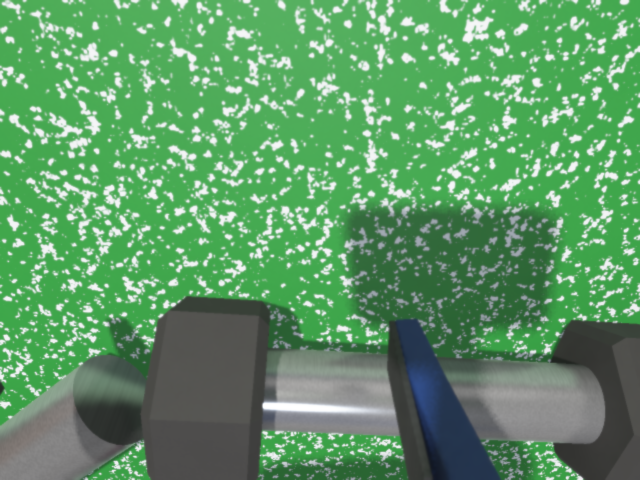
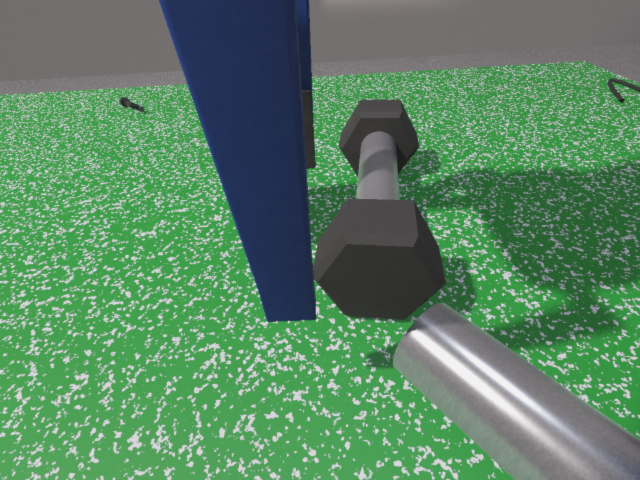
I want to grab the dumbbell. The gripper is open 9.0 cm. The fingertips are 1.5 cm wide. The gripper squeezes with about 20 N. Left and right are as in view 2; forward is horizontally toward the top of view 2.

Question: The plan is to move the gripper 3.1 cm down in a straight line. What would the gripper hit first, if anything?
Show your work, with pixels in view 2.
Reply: Path of the gripper's tip: (297, 220) to (303, 274)
Height above the table: 4.6 cm to 1.5 cm
Nothing is in the way.
Answer: Nothing
